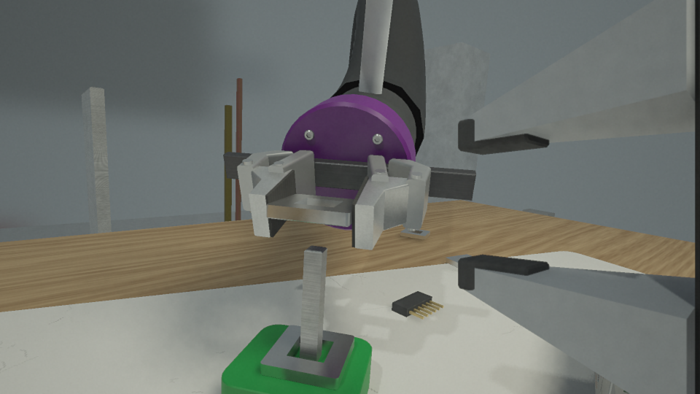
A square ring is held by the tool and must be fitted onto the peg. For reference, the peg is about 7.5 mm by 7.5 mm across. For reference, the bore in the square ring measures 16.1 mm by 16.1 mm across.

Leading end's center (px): (319, 214)
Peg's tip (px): (316, 248)
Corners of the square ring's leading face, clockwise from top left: (264, 217), (295, 204), (364, 211), (348, 227)
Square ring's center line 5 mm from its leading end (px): (319, 202)
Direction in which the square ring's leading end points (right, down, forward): [-0.06, 0.98, 0.17]
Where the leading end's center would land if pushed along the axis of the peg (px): (317, 246)
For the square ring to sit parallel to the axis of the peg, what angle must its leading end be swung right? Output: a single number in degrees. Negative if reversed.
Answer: 0
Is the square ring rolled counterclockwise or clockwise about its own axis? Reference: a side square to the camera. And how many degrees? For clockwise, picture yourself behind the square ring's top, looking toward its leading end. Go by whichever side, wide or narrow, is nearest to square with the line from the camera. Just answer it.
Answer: Clockwise, 17°
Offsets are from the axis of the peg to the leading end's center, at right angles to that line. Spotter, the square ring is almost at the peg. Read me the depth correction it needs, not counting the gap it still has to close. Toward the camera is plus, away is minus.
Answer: +2.2 mm
